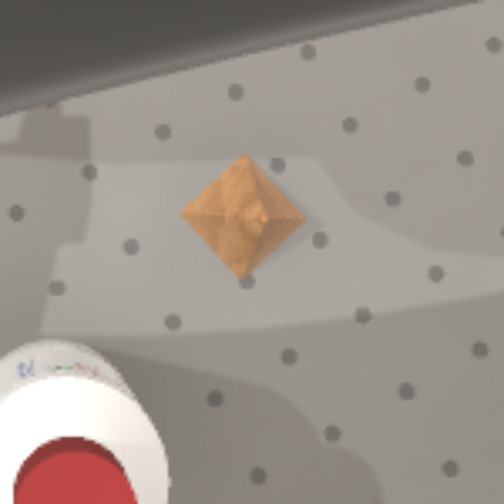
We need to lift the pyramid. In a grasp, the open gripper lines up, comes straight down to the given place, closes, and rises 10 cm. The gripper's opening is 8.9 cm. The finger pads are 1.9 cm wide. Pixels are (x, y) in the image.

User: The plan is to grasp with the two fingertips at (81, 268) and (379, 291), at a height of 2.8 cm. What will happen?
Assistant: The fingers miss it, and close on air.
